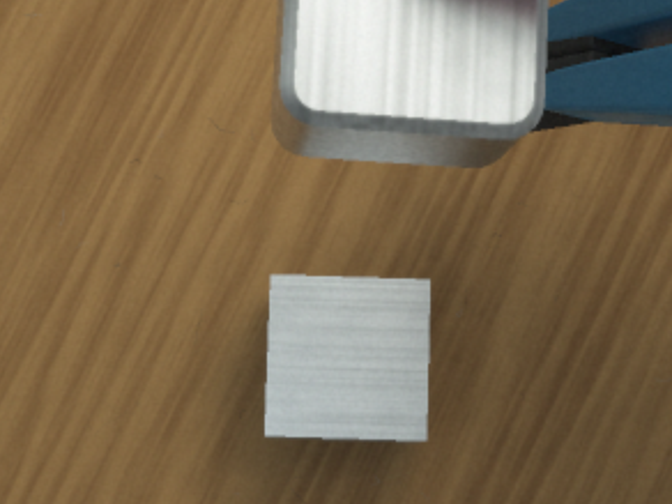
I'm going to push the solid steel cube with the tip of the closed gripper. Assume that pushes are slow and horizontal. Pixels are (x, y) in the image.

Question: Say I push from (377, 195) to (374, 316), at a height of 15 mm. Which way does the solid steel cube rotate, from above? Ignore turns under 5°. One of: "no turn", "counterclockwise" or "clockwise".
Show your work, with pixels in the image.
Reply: In the image, it goes mostly down.
The center of mass is at (347, 361).
The push's line passes right of the center of mass.
Pushing down, right of the center of mass, turns it clockwise.
Answer: clockwise
